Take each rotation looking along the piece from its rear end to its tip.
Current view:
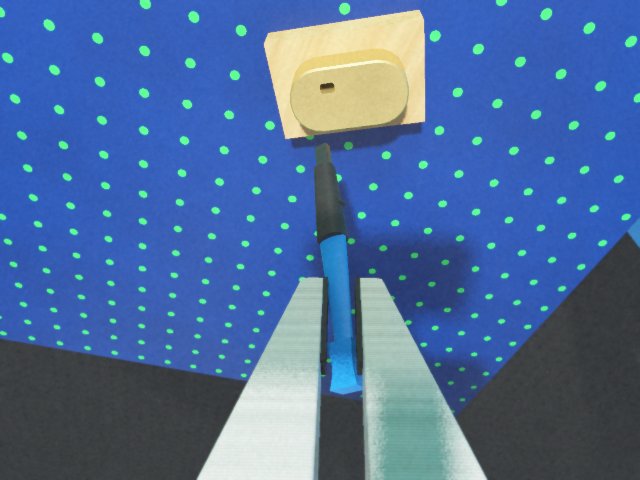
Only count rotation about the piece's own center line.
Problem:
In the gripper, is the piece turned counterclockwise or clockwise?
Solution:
Counterclockwise

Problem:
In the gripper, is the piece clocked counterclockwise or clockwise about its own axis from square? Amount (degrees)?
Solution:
Counterclockwise, 30°
